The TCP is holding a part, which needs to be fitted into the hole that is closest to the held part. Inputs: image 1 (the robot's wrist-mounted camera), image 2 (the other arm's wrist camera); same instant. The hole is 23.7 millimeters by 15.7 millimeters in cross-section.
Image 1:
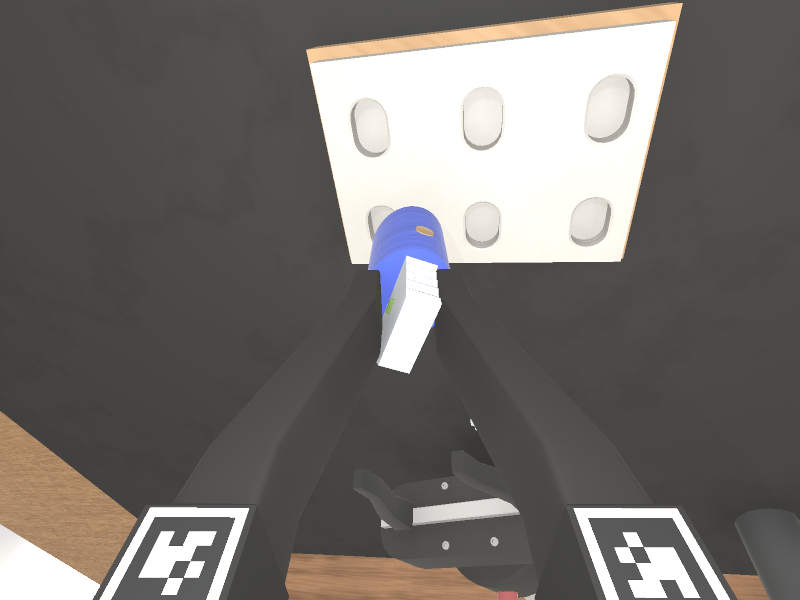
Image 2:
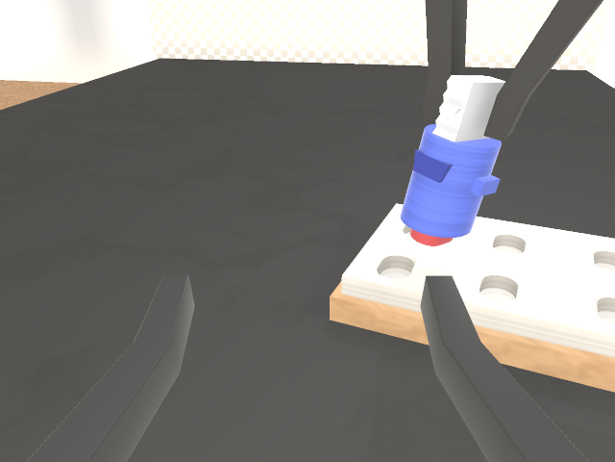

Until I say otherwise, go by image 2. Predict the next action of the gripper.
Tilt the part's rear end 10 degrees to the left, pivoting on its leading end. Roll it 25 degrees anticlockwise, as seen from its rear end. Move the part 15.1 mm to the left. Then guide it straight in.
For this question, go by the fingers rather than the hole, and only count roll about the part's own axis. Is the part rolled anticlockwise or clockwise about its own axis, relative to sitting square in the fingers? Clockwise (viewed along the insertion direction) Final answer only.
Clockwise
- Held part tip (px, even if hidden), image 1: (407, 239)
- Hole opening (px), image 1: (383, 229)
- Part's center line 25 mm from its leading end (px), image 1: (407, 264)
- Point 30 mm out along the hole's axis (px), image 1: (370, 260)
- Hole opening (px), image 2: (395, 265)
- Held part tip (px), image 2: (431, 236)
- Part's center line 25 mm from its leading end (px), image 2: (446, 187)
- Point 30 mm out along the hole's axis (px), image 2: (400, 207)
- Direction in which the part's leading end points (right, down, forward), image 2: [-0.17, 0.88, 0.44]
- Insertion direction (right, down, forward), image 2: [0.00, 0.90, 0.44]
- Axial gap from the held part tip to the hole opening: 16.7 mm
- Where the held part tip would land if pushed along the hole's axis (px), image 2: (427, 268)
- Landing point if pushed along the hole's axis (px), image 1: (412, 223)
